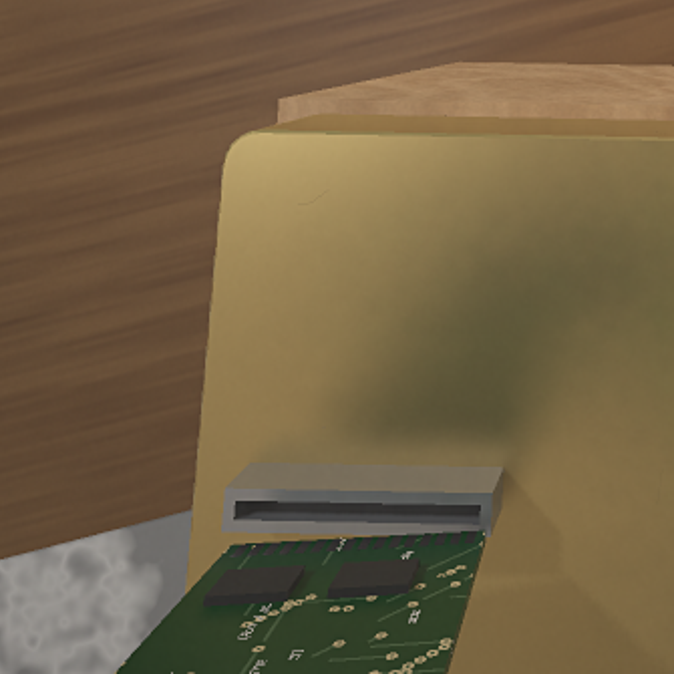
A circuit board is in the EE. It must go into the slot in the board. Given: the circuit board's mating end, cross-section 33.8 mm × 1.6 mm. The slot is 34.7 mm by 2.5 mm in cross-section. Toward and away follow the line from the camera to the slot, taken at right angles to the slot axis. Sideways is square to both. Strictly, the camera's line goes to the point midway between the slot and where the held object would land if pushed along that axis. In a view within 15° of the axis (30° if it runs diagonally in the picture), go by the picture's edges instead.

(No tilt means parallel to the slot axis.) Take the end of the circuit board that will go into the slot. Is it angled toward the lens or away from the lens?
Away from the lens
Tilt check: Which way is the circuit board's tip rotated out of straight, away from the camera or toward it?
The tip is rotated 10° away from the camera.
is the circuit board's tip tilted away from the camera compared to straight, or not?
yes
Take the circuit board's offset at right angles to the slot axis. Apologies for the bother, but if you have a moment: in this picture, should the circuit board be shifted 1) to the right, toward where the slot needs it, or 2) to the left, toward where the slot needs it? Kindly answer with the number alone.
2
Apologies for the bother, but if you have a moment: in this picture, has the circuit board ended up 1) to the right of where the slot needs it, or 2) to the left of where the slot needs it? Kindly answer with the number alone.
1
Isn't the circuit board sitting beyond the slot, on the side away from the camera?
Yes
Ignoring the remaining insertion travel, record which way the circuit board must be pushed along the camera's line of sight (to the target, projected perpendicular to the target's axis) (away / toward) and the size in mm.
Toward, 0.9 mm
